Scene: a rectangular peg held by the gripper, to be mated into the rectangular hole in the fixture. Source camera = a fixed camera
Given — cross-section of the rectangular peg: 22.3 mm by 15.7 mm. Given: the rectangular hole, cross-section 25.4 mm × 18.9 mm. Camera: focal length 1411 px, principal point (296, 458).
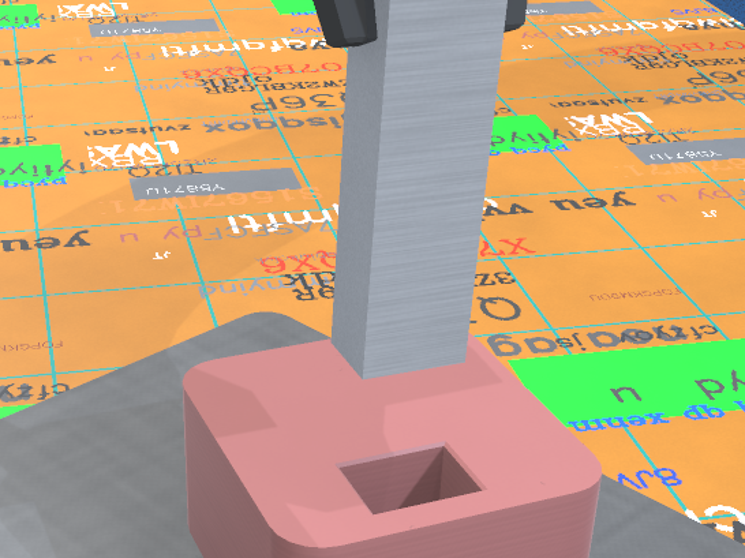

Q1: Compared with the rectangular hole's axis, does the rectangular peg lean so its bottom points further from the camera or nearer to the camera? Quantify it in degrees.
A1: 0°
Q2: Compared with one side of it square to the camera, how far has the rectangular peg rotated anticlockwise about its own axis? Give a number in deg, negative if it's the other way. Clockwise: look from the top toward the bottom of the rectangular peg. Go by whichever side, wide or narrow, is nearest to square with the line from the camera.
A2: 27
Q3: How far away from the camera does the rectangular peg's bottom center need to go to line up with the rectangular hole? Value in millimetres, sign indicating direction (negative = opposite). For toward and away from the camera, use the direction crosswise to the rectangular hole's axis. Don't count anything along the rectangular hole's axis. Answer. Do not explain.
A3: 4.5
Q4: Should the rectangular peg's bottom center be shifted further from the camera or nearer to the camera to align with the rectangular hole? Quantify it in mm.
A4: 4.5 mm further
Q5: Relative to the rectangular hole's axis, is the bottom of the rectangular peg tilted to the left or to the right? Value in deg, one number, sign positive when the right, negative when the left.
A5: -1
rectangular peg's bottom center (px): (397, 352)
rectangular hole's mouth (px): (410, 476)
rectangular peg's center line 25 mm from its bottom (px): (407, 237)
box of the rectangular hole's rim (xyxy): [339, 443, 483, 512]
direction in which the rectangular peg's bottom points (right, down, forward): [-0.04, 0.84, 0.55]
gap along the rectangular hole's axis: 32.8 mm
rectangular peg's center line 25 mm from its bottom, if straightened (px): (404, 237)
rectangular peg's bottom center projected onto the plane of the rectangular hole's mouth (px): (389, 487)
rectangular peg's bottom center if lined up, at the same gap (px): (419, 342)
